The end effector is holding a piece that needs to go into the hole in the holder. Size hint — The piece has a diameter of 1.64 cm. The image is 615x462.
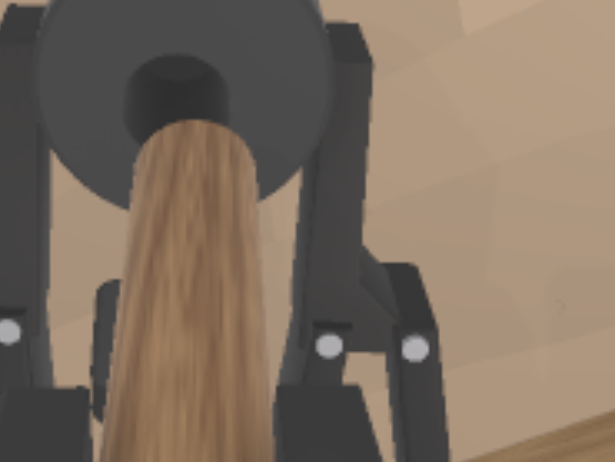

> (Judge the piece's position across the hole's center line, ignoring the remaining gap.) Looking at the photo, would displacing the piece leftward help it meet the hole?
Yes
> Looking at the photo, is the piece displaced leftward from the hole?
No
